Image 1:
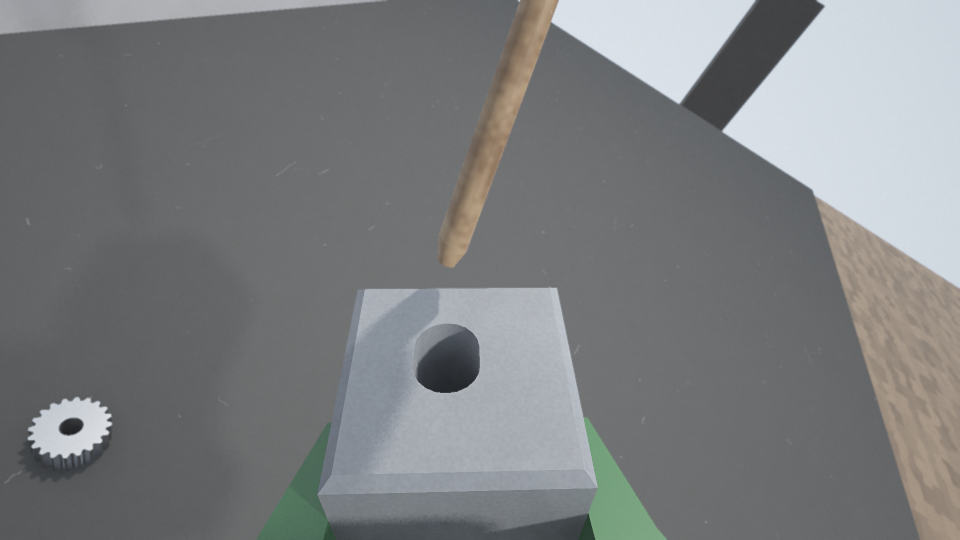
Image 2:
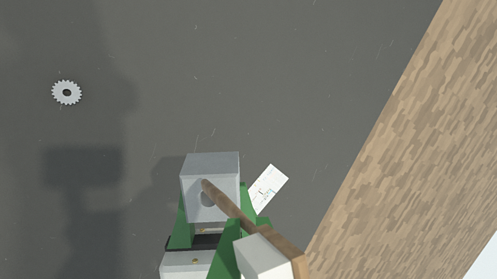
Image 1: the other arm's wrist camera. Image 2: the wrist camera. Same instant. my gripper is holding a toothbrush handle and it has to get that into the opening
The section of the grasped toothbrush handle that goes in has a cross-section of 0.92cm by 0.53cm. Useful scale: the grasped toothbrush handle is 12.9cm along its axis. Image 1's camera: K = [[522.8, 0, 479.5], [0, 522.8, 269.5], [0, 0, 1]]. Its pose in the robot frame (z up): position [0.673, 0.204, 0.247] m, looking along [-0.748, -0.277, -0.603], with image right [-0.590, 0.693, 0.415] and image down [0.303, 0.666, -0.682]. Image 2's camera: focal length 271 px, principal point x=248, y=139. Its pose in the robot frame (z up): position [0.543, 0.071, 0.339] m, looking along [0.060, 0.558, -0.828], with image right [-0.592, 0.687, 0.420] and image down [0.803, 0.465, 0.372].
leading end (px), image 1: x=445, y=261
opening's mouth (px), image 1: x=446, y=356
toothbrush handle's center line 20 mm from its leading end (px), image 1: x=479, y=167
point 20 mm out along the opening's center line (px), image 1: x=444, y=277
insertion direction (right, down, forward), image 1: [-0.02, 0.74, 0.67]
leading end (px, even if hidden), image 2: x=204, y=184
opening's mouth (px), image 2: x=208, y=198
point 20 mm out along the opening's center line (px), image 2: x=204, y=216
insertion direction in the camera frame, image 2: [-0.03, -0.42, 0.91]
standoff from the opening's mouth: 7.4 mm
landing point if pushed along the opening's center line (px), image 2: x=205, y=178
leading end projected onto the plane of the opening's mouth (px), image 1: x=446, y=288
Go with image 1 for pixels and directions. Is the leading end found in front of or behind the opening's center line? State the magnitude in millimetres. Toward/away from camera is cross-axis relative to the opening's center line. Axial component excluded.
18.0 mm behind
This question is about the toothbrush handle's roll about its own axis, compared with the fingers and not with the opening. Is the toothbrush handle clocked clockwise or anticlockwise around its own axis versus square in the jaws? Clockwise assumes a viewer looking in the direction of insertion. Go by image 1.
anticlockwise
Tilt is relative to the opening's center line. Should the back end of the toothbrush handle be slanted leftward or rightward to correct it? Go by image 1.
It should be slanted leftward.
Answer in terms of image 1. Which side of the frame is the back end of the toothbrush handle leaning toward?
Right
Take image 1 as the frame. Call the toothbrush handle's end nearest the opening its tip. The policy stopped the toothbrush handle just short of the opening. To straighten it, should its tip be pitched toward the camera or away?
Its tip should be pitched away from the camera.
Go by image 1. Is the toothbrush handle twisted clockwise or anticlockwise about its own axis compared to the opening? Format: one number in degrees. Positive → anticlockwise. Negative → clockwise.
5.4
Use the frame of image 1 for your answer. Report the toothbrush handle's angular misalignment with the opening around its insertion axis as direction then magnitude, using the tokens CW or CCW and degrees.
CCW 5.4
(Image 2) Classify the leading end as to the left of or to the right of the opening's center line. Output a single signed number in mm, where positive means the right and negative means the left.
-4.7
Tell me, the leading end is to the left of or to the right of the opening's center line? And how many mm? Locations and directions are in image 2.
4.7 mm left
